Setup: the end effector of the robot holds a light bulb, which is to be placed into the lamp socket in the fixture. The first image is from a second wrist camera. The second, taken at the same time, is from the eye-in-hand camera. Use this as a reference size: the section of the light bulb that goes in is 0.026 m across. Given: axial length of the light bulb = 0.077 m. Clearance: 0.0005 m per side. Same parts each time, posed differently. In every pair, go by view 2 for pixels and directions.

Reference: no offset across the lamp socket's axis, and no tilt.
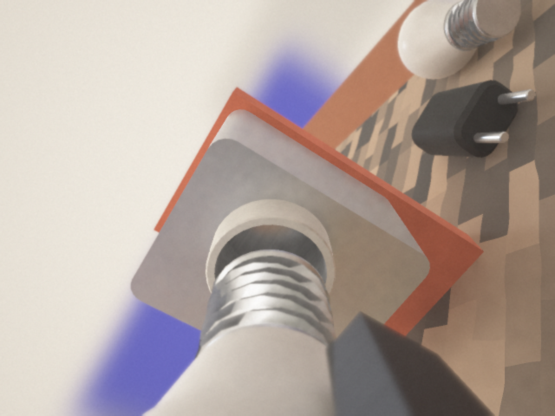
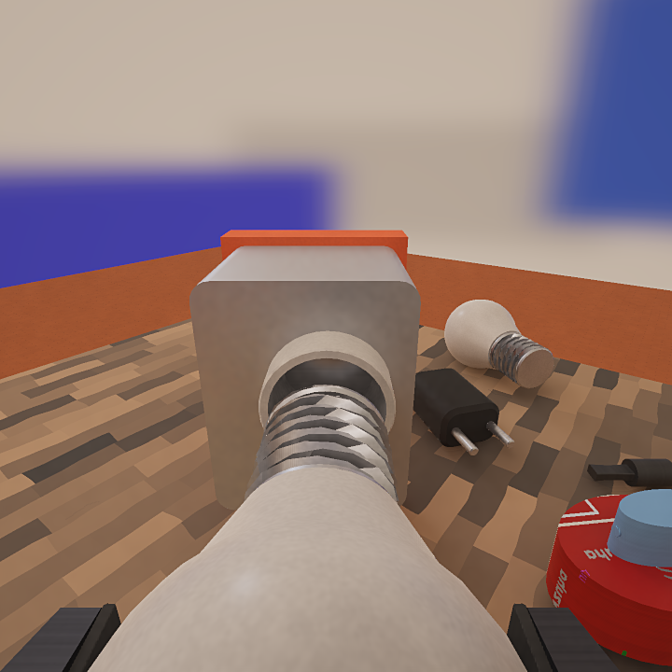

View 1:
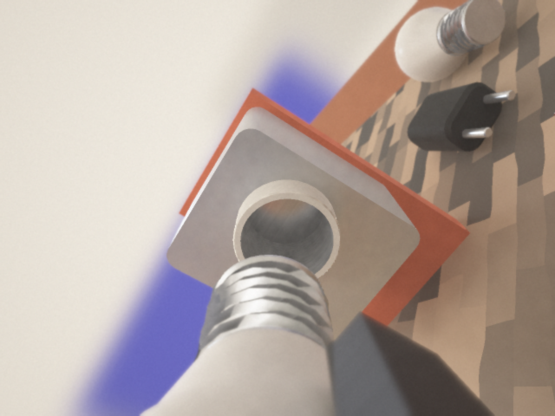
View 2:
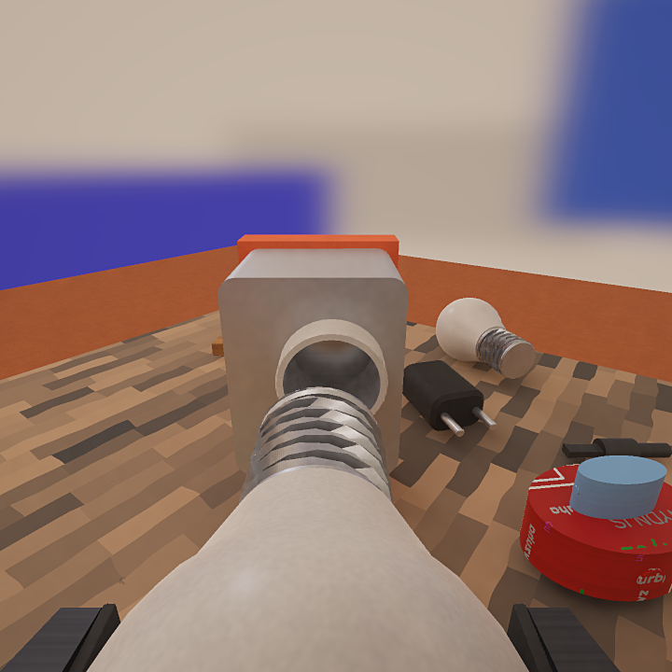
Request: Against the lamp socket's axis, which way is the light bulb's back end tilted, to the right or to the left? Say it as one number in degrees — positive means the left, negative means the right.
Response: -1

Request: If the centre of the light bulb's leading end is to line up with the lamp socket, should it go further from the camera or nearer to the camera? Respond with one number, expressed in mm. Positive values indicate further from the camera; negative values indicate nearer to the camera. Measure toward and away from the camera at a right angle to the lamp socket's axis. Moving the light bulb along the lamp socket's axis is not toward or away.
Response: 4

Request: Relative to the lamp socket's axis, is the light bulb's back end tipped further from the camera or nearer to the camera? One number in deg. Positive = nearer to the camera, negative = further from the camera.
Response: 1

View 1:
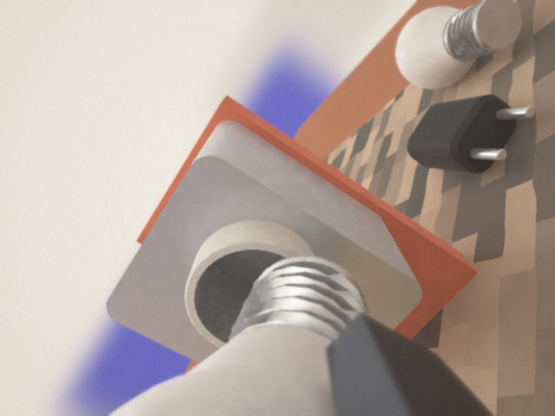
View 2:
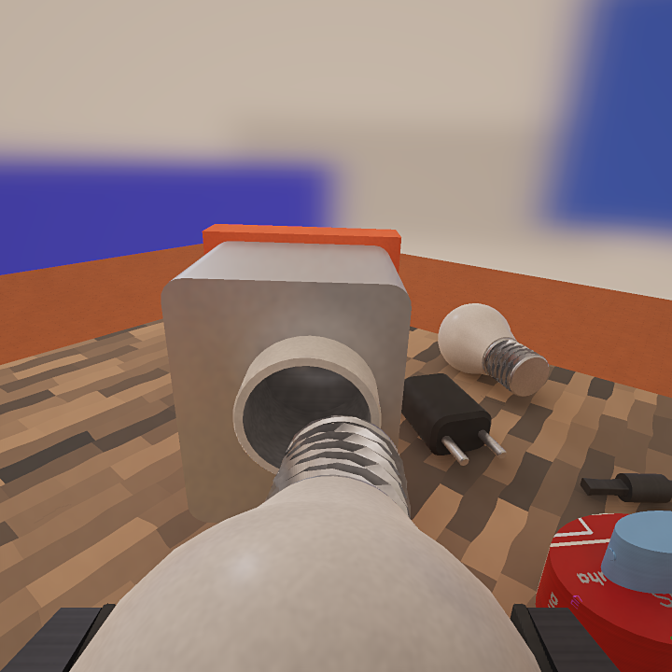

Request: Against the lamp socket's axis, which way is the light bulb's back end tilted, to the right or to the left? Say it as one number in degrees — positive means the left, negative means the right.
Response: 4

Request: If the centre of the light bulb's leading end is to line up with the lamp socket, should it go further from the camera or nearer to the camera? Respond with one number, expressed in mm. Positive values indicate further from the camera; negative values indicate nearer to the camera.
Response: -9

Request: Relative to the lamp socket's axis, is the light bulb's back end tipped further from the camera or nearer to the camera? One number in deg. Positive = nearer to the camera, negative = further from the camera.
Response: 11

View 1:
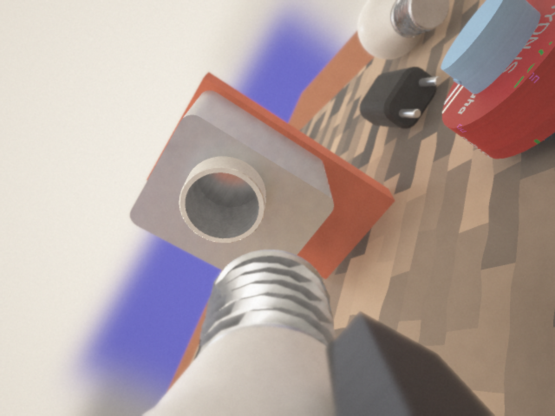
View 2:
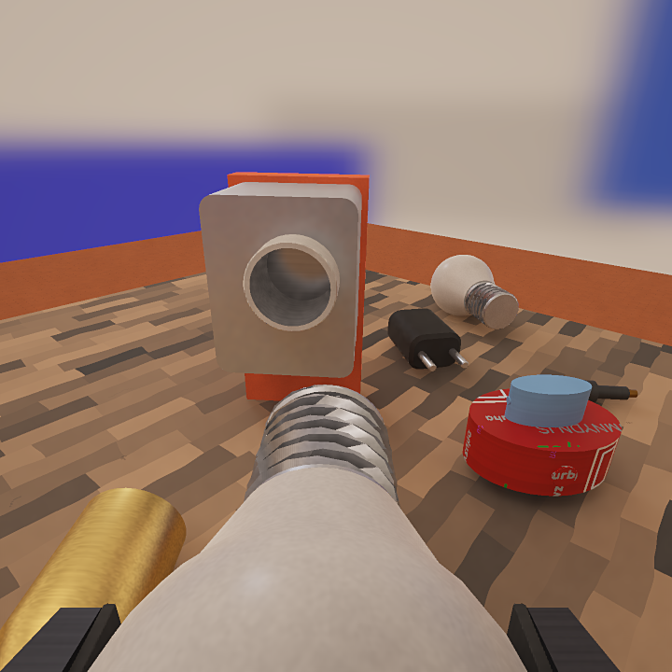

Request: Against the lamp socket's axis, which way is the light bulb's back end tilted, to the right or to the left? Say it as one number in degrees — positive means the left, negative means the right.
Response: -3

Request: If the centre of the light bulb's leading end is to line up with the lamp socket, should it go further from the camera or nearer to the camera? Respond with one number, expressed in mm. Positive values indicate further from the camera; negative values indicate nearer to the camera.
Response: -4

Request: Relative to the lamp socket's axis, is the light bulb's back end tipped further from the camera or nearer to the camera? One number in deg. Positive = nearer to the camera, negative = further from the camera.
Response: 4

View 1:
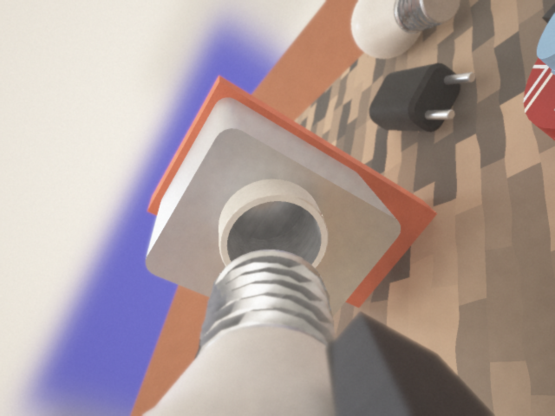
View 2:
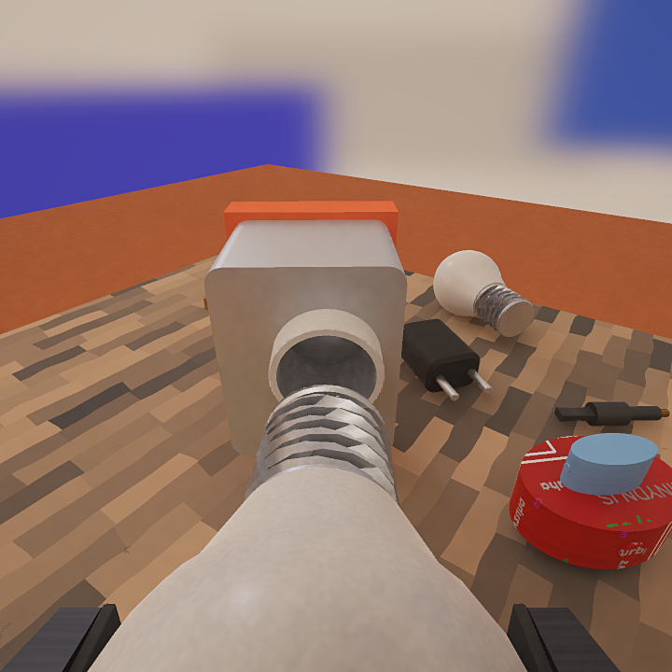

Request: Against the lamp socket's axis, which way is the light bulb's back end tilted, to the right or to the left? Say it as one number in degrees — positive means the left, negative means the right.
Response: 1

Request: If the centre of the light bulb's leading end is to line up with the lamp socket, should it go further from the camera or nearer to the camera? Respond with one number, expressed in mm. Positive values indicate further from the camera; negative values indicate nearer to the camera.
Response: 6

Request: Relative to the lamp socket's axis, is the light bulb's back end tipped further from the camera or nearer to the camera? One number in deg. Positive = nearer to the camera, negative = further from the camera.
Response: 9
